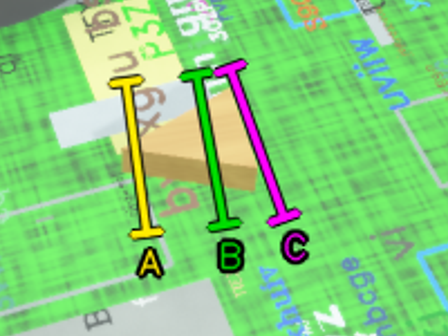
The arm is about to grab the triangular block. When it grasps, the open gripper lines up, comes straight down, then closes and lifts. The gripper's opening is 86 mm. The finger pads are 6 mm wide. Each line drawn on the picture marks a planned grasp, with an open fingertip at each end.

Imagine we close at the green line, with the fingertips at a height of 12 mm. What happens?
It's held firmly, and lifts cleanly.
